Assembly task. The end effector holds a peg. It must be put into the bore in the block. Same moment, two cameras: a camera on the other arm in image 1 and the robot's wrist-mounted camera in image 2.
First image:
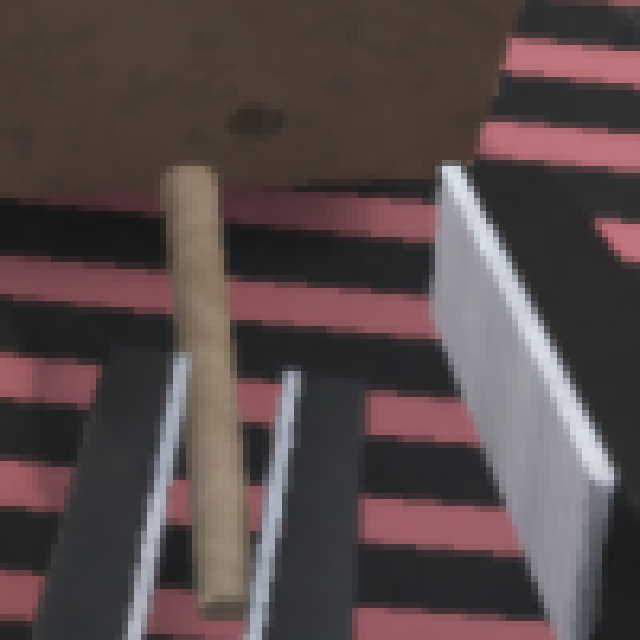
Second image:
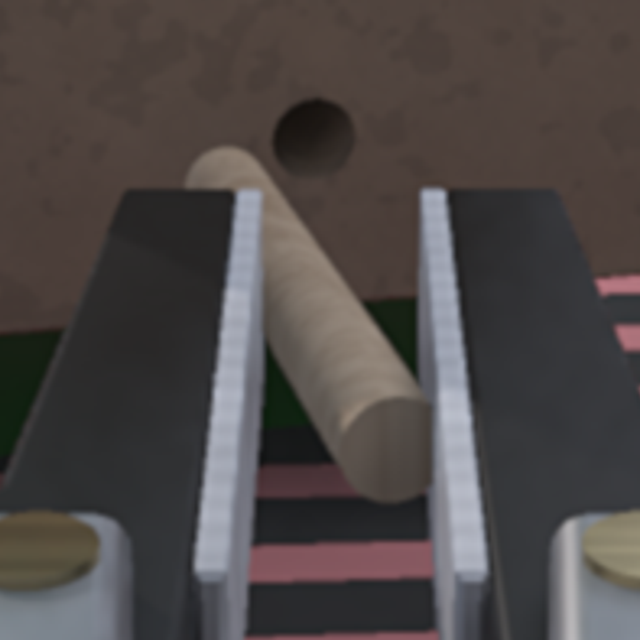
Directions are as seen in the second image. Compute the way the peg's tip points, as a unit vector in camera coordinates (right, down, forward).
[-0.21, -0.25, 0.95]

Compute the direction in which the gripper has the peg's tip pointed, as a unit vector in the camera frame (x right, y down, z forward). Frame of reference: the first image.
[-0.04, -0.79, 0.62]

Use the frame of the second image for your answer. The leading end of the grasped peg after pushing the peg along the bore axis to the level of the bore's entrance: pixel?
[208, 157]

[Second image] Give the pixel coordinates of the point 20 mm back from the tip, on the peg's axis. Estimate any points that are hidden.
[290, 288]

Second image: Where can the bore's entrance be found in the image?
[313, 139]

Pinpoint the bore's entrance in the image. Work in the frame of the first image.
[255, 123]

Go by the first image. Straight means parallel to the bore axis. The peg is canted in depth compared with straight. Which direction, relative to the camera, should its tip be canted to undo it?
Toward the camera

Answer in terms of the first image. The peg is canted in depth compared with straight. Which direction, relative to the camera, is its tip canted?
Away from the camera

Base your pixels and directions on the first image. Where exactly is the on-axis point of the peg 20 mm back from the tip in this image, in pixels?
[206, 367]

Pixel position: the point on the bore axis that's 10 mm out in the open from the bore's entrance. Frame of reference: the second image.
[351, 192]

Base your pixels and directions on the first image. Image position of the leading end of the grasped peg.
[188, 181]

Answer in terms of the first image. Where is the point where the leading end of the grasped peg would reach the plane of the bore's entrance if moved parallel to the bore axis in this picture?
[183, 130]

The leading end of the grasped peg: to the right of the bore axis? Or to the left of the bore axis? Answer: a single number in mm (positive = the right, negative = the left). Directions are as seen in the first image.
-6.7

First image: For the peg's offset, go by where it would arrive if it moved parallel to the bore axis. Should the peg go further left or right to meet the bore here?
right

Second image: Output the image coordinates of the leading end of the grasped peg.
[225, 187]

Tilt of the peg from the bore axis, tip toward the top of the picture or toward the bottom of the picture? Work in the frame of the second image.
down

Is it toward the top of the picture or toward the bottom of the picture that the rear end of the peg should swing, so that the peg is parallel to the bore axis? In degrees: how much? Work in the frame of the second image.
4° down
